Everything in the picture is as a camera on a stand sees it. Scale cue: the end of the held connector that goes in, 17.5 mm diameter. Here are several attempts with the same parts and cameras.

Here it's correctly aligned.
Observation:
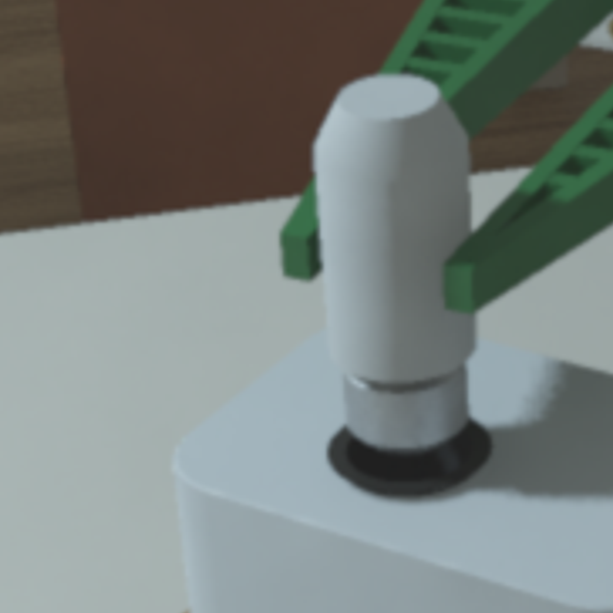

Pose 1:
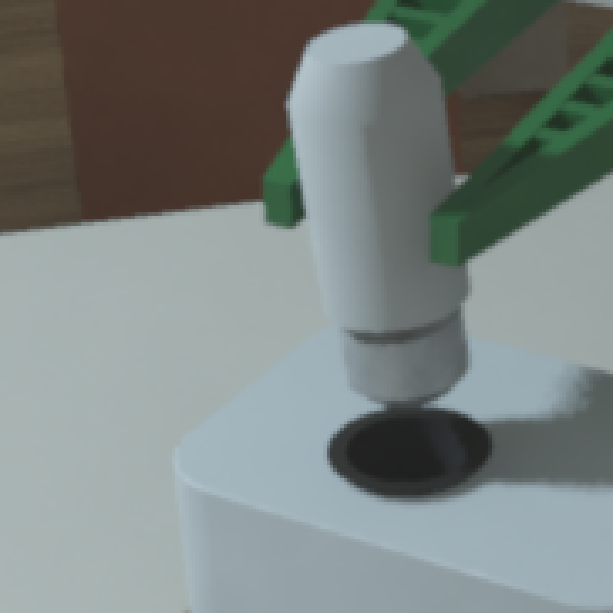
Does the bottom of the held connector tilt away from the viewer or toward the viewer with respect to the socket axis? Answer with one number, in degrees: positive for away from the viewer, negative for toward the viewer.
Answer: -3
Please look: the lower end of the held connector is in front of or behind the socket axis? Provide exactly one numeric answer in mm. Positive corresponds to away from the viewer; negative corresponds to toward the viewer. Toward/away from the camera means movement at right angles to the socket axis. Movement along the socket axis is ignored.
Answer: 2
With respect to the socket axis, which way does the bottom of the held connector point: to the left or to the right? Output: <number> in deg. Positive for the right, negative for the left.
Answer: 5
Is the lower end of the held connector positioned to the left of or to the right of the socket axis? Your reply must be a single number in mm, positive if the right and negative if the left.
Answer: 1
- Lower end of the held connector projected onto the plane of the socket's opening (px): (414, 441)

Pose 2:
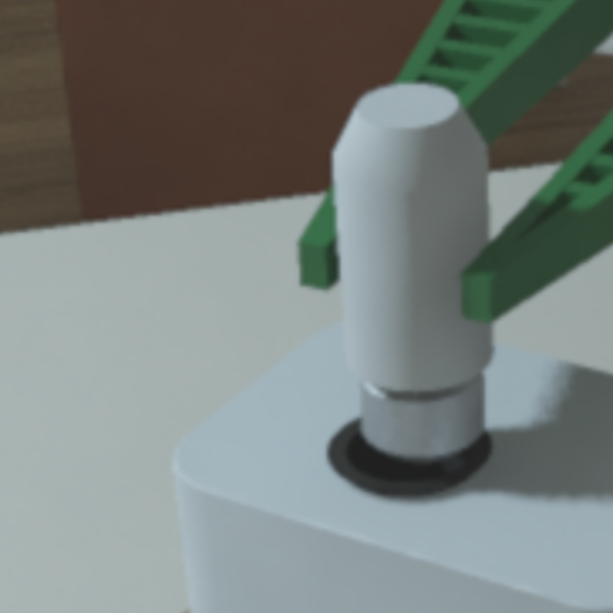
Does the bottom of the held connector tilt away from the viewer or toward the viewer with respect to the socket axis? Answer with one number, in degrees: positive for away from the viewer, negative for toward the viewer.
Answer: 0
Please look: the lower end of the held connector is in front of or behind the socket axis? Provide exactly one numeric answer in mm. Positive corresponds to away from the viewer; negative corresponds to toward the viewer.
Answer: -1
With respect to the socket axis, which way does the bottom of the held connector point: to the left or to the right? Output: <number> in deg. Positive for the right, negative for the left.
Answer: 0
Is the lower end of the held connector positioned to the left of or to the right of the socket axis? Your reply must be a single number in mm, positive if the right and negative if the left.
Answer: 2
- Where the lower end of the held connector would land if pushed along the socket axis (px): (425, 450)

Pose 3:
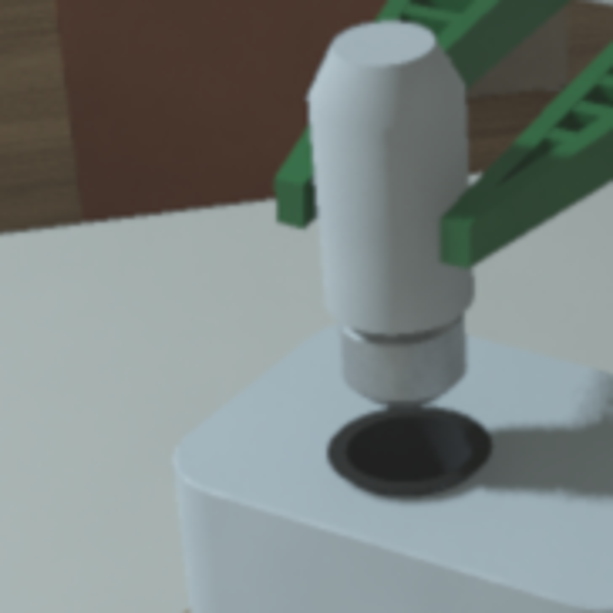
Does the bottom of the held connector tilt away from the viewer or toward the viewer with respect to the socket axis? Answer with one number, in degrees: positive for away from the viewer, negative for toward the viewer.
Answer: 0
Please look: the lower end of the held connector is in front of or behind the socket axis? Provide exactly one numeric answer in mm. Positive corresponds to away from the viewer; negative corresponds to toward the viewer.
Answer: 0
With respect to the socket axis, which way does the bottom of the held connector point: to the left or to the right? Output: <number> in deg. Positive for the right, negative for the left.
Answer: 0
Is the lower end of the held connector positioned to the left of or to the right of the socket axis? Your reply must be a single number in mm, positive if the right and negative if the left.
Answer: 0
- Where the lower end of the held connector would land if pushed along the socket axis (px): (409, 449)

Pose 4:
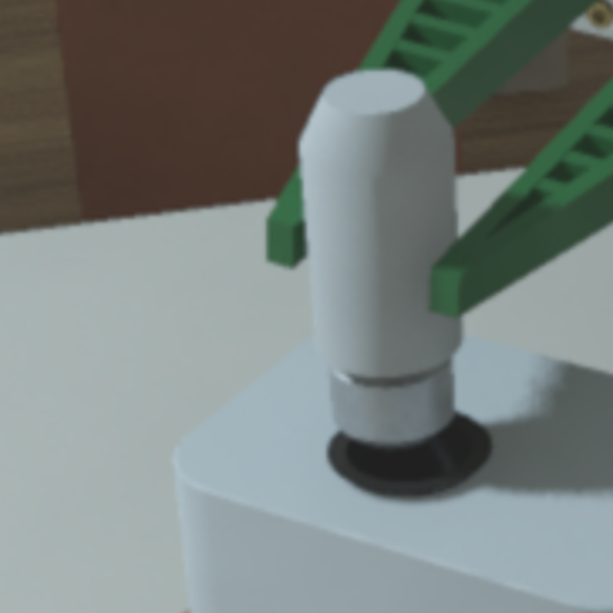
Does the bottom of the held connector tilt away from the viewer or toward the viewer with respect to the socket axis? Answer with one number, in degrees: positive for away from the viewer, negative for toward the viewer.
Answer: 0
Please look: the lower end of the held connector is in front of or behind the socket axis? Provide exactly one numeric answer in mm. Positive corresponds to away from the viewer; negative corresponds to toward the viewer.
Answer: 1
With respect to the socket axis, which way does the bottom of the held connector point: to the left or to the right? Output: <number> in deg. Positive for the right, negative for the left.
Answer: 0
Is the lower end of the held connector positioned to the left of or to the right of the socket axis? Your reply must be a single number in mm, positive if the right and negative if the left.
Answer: -2
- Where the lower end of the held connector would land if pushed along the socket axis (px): (395, 445)

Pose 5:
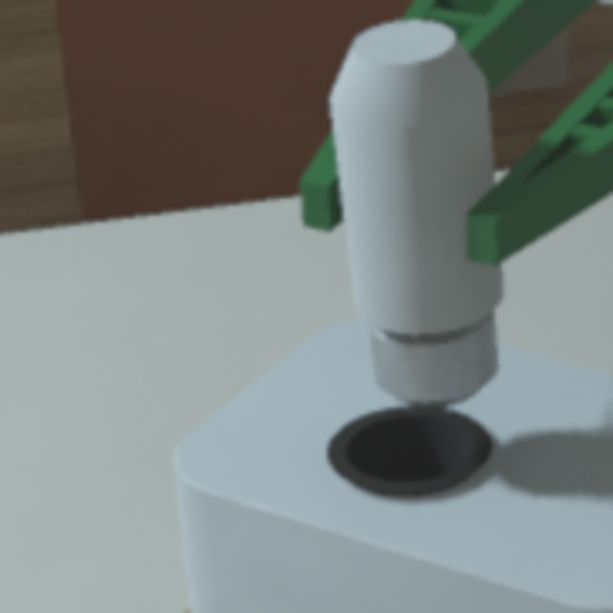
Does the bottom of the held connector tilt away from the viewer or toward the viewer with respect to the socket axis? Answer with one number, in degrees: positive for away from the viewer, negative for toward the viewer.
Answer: 0
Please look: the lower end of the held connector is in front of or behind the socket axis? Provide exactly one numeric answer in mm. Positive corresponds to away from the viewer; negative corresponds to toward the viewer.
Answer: -2
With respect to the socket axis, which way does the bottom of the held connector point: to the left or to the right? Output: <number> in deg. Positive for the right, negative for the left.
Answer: 2
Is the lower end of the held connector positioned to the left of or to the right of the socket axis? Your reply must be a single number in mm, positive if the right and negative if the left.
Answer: 5
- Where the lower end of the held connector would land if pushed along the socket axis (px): (441, 453)

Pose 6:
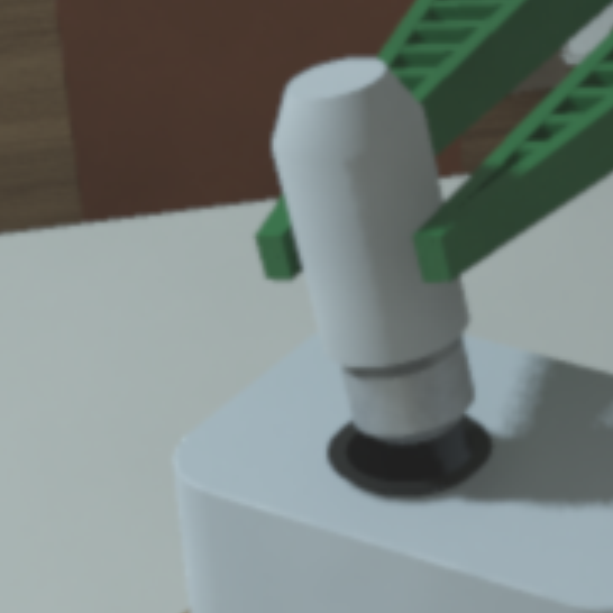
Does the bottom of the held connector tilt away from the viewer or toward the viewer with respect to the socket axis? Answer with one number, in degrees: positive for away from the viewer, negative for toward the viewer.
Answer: -5
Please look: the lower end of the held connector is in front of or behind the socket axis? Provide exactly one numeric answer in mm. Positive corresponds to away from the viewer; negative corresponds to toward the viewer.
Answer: -3
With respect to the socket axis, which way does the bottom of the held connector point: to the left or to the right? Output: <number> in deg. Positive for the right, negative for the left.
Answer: 9
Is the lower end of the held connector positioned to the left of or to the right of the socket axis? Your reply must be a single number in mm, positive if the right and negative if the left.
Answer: 1
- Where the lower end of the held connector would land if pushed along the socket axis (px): (420, 460)

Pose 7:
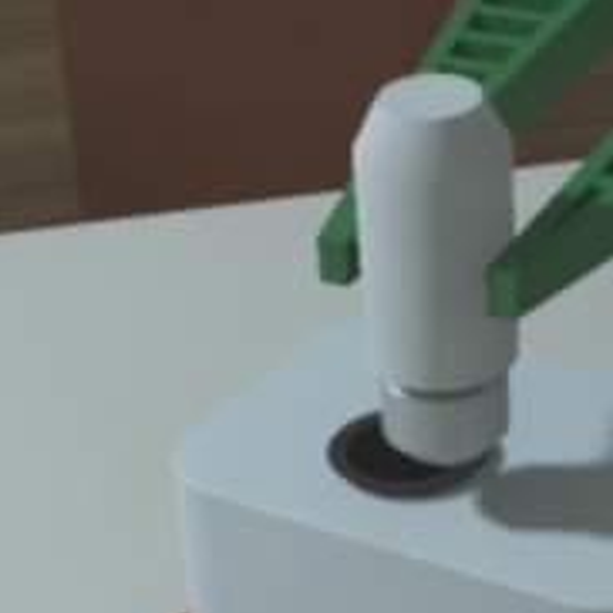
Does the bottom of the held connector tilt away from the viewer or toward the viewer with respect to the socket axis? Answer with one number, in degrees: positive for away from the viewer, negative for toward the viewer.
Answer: 0
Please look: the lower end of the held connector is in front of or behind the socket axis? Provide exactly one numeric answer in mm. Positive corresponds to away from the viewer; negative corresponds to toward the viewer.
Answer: -11
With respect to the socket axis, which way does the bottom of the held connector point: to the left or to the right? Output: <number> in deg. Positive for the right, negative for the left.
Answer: 0
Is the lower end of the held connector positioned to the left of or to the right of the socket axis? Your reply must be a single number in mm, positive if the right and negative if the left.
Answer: 5
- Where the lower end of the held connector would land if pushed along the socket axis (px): (450, 487)
